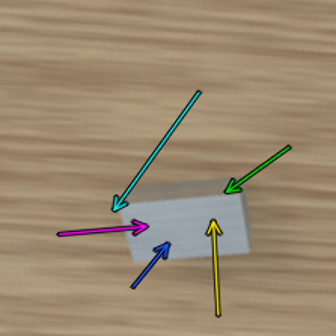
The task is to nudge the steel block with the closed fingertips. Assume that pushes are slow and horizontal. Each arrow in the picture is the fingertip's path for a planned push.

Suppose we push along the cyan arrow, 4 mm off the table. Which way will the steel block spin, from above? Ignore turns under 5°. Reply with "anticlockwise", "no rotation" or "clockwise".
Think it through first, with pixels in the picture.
The push goes from (199, 92) to (114, 209).
In the picture, it goes mostly down.
The center of mass is at (188, 219). Projected to the push's height, it's at (189, 215).
The push's line passes left of the center of mass.
Pushing down, left of the center of mass, turns it counterclockwise.
Answer: anticlockwise
